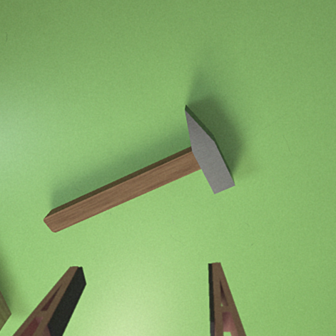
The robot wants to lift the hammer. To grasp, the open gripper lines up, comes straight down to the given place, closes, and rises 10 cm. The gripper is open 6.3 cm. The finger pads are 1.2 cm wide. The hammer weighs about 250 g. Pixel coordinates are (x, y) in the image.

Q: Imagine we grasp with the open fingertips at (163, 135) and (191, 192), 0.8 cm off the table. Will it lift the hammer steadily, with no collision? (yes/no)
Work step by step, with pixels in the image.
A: Way in: clear.
The fingers overlap it by 0.8 cm from their tips.
Width at the pads: 1.9 cm
Once gripped, the pads press on it head-on.
Weight: about 250 g
Center of mass: (198, 160), 2.1 cm horizontally from the middle of where it's gripped
The pads can hold that.
Answer: yes
